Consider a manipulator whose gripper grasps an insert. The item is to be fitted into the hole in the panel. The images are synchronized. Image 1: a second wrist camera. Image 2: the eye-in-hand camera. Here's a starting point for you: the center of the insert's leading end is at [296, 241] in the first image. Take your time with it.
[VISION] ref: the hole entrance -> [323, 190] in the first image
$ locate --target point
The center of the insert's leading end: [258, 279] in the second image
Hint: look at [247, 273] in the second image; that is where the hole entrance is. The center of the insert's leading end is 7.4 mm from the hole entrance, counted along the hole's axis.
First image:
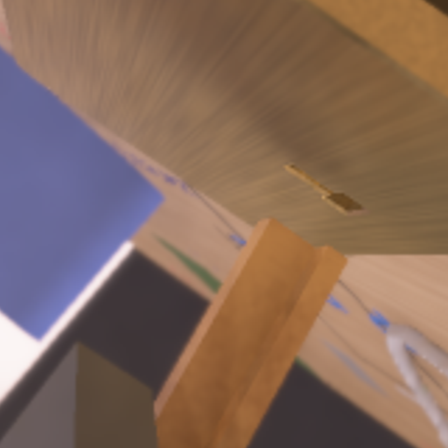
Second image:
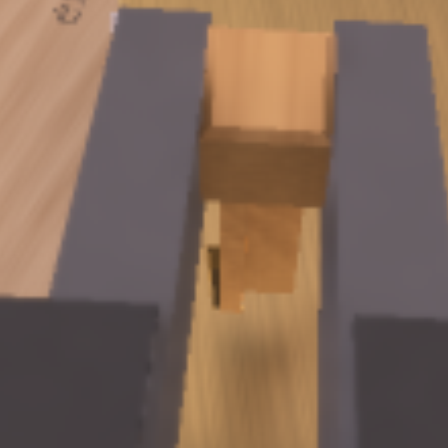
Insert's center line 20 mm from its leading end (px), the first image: [208, 399]
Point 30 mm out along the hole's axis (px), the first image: [176, 407]
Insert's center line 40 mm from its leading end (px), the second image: [267, 124]
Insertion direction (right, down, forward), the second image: [-0.06, 0.68, 0.73]
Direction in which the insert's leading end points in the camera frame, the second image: [-0.06, 0.49, 0.87]
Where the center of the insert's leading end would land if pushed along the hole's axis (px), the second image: [256, 314]
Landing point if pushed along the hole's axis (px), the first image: [335, 184]

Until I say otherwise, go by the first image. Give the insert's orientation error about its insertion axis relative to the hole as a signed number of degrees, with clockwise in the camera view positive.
9°

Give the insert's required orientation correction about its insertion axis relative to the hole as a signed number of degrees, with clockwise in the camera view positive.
-9°

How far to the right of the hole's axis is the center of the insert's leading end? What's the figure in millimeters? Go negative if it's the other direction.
0.8

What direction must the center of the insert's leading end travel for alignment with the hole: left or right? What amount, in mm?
Left, 0.8 mm

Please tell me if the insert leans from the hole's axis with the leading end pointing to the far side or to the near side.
Far side

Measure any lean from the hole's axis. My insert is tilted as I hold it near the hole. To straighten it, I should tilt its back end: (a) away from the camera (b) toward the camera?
a

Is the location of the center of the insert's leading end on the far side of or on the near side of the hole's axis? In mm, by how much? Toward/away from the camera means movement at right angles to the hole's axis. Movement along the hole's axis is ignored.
Near side, 6.4 mm

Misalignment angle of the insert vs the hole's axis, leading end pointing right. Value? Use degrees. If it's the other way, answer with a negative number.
-4

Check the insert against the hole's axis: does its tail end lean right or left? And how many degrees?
Right, 4°

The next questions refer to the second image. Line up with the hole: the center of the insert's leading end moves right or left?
Left

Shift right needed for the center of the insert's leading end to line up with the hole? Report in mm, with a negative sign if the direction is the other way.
-1.3
